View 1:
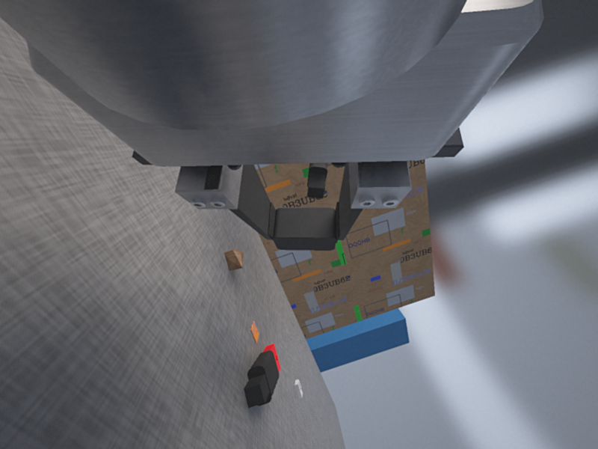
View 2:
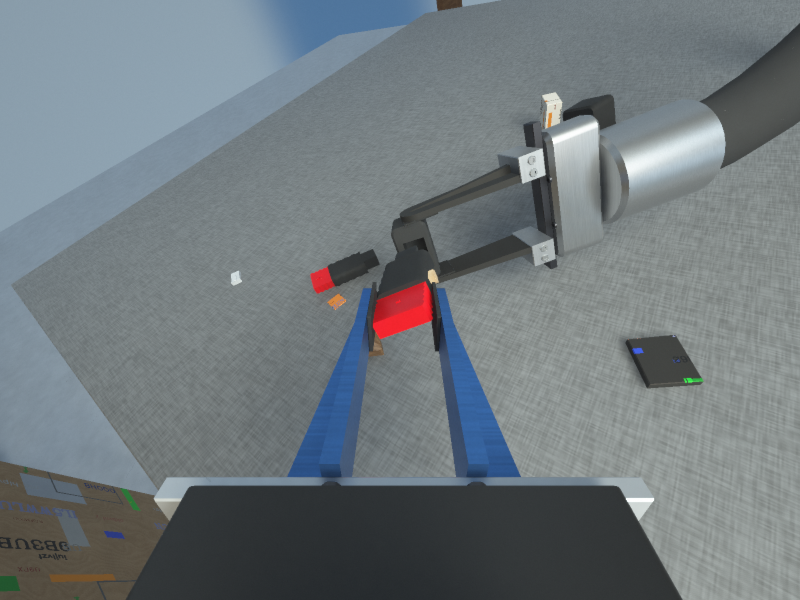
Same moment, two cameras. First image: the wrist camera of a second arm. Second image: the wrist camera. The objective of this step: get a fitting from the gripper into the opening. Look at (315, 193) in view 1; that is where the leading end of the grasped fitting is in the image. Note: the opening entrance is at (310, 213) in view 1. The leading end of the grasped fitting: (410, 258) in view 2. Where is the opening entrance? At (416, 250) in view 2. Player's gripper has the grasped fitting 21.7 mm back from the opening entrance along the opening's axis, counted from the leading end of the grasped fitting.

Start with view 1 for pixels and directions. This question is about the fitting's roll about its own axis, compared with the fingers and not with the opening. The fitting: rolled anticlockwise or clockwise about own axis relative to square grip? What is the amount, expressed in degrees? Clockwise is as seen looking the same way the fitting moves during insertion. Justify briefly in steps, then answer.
Across its tip, its midline runs from (307, 192) to (323, 194)
Square in the fingers, that would run from (308, 194) to (323, 191)
So it's rolled about 25° anticlockwise
So: anticlockwise, 25°
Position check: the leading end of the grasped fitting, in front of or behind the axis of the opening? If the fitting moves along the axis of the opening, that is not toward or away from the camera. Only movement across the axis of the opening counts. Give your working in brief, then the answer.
View 1: tip at (315, 193), opening at (310, 213)
View 2: tip at (410, 258), opening at (416, 250)
Let g be the gap along the axis, d the offset away from view 1's camera, and s the offset to the right in view 1
s ≈ 4.3 mm
In view 1 it looks 17.5 mm out along the axis: 0.87 g - 0.5 d + 0.01 s = 17.5
In view 2 it looks -3.9 mm across the axis (right is positive): -0.95 d - 0.3 s = -3.9
Solving: g = 21.6 mm, d = 2.7 mm
So: behind
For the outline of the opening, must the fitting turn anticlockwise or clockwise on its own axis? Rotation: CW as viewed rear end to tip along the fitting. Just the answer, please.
clockwise
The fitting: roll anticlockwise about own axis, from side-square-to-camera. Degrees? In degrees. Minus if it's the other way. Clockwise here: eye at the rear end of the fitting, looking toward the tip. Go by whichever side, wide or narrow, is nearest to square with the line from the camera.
+3
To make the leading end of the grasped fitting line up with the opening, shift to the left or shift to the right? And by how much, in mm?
left, 4.3 mm
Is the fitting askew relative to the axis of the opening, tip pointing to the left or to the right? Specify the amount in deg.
left, 3°
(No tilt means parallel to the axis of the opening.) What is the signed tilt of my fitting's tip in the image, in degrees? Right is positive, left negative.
-3°
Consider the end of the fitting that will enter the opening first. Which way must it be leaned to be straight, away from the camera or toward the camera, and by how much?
Away from the camera, 3°
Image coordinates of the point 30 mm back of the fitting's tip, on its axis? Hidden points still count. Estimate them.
(317, 167)
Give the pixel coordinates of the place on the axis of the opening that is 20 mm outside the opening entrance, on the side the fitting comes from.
(310, 192)
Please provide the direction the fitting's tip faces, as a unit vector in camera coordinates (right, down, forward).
[-0.10, 0.87, -0.49]
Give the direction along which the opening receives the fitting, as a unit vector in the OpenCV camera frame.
[-0.04, 0.89, -0.45]
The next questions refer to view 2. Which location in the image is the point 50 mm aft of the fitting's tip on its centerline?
(405, 293)
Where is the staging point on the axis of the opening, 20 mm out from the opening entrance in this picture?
(417, 261)
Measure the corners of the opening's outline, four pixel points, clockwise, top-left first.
(402, 243), (423, 237), (429, 256), (409, 262)
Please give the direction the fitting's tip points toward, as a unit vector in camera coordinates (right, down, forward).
[0.08, -0.47, 0.88]
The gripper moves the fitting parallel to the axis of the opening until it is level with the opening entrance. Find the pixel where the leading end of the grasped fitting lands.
(410, 246)
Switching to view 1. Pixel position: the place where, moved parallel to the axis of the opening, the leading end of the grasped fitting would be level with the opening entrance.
(315, 215)
